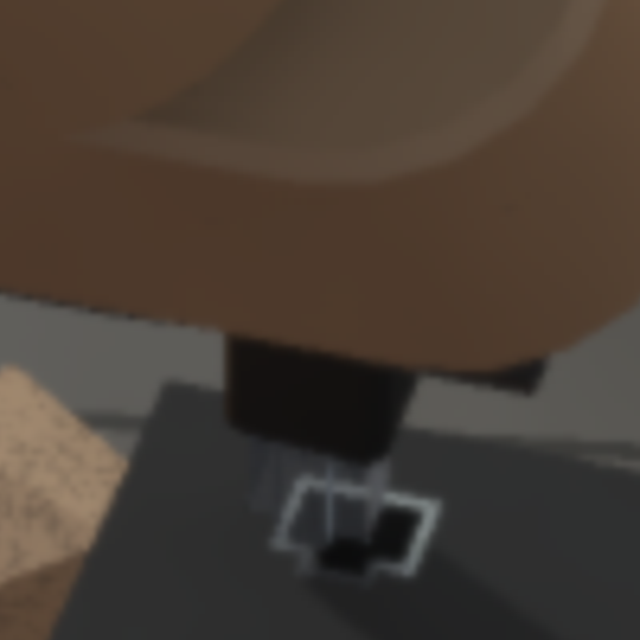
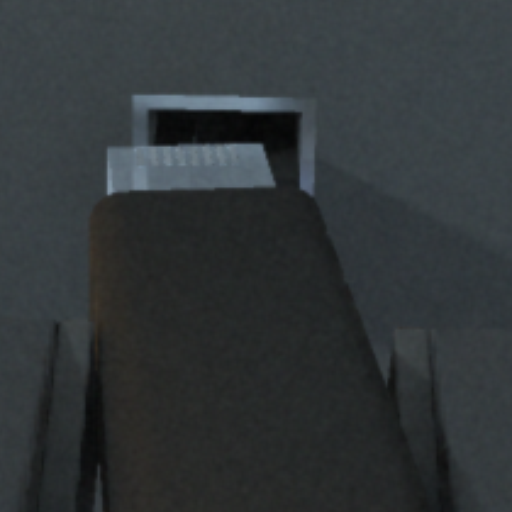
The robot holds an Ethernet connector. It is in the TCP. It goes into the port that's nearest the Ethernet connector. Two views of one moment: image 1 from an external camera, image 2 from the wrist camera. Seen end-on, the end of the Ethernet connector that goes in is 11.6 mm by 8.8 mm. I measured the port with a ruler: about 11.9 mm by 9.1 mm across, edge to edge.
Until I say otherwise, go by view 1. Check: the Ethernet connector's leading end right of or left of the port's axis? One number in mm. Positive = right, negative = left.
-3.1

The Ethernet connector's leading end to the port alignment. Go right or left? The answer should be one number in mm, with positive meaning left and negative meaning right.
-3.1

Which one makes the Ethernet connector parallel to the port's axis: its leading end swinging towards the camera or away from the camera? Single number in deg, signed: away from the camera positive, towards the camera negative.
-3

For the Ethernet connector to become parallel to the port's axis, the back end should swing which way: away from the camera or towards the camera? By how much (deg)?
Away, 3 degrees

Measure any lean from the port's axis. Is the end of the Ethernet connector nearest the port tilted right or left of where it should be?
left

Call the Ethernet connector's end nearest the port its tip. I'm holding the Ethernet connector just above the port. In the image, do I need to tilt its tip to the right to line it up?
Yes
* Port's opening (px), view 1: (355, 525)
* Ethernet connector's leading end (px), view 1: (318, 500)
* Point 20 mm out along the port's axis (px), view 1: (334, 385)
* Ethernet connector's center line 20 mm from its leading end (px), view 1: (323, 365)
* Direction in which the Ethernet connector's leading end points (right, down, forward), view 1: [-0.07, 0.57, 0.82]
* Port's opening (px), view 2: (223, 151)
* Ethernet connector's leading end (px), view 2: (184, 184)
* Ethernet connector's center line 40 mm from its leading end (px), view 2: (247, 478)
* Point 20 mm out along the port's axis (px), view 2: (217, 267)
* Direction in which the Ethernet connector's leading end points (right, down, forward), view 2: [-0.10, -0.29, 0.95]
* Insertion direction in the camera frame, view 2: [0.02, -0.30, 0.95]
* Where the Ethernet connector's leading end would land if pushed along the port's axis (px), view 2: (186, 163)
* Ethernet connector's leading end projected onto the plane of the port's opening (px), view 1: (322, 528)

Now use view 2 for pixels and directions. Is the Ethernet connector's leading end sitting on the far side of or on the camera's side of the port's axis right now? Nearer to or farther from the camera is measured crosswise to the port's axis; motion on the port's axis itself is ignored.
Far side
